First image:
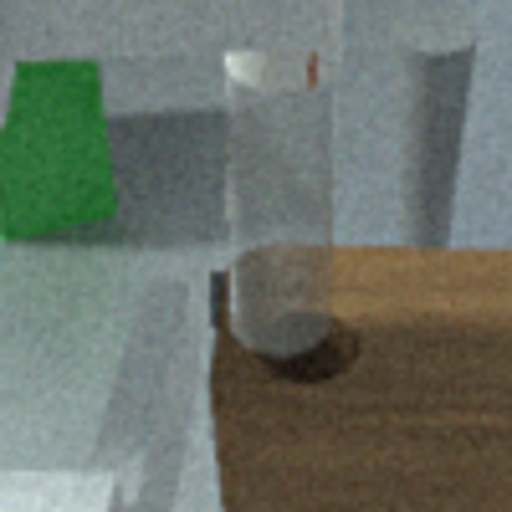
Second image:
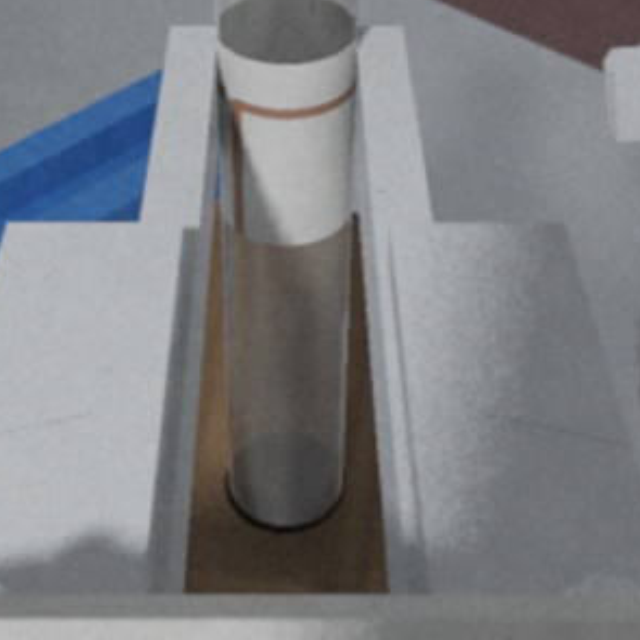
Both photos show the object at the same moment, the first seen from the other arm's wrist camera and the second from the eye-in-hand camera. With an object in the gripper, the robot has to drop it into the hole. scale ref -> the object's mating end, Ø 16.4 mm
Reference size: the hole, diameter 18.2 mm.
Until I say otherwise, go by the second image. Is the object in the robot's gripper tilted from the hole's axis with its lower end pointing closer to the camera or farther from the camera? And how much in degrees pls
closer, 2°
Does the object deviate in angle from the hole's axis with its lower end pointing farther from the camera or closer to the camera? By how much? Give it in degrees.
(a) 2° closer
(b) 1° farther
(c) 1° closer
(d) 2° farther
a
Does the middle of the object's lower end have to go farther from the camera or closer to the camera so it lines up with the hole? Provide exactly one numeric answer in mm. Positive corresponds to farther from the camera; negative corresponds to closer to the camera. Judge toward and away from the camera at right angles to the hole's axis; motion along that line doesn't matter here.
4.4
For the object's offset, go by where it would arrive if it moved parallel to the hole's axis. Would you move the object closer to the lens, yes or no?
No
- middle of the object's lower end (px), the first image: (280, 325)
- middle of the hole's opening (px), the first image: (307, 346)
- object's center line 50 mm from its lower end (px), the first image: (282, 69)
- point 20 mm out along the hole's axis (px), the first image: (304, 256)
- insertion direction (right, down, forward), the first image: [-0.02, 0.78, 0.63]
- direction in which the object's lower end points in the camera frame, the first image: [-0.06, 0.78, 0.62]
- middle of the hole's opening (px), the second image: (284, 481)
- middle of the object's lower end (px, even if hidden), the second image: (286, 482)
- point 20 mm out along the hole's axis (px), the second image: (285, 389)
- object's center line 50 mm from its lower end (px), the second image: (286, 210)
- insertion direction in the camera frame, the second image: [0.00, 0.86, 0.51]
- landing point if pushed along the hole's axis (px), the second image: (286, 506)
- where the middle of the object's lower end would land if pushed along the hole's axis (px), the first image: (281, 349)
